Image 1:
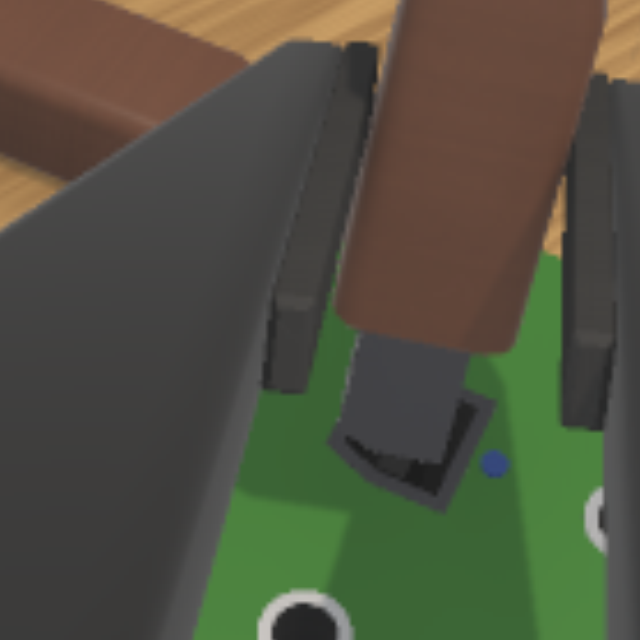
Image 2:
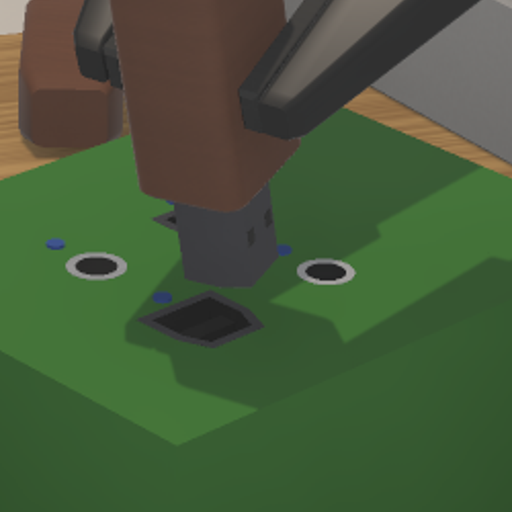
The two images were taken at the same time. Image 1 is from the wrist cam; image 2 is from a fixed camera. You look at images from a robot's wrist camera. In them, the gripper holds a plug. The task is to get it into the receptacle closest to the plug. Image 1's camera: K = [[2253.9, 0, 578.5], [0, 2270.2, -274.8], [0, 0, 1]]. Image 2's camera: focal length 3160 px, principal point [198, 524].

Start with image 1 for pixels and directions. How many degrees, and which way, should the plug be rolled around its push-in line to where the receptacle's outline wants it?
16.2° clockwise.
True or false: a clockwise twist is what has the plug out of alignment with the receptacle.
False
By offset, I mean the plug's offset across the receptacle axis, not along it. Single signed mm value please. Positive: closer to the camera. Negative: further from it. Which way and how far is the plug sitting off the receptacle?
3.2
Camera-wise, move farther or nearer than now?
Farther
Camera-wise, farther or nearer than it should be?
Nearer
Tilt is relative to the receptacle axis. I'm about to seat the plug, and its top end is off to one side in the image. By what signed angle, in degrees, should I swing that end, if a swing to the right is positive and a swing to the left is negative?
-2.5°
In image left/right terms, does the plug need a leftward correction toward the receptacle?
No
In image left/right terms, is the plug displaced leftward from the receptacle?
Yes
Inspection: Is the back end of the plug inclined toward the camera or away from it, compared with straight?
The back end is inclined 11.7° away from the camera.
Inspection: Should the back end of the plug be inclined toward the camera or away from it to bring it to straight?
The back end should be inclined 11.7° toward the camera.
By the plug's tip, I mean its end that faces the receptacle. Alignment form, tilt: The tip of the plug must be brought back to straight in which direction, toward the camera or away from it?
The tip must be brought back 11.7° away from the camera.
